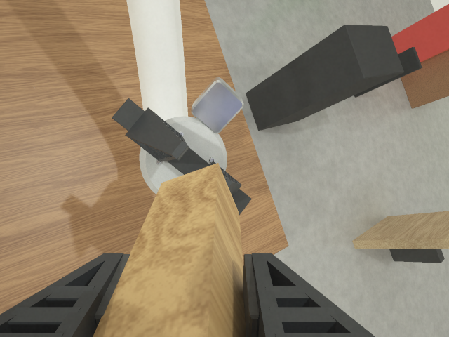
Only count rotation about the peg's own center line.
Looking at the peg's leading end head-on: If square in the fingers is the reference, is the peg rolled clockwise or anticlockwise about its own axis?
Clockwise
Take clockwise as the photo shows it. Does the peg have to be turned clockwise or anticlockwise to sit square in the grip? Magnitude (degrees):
Clockwise, 21°
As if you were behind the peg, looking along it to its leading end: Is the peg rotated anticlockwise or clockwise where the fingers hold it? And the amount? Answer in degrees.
Anticlockwise, 21°
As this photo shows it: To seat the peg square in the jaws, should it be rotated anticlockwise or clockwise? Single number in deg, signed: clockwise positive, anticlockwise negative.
+21
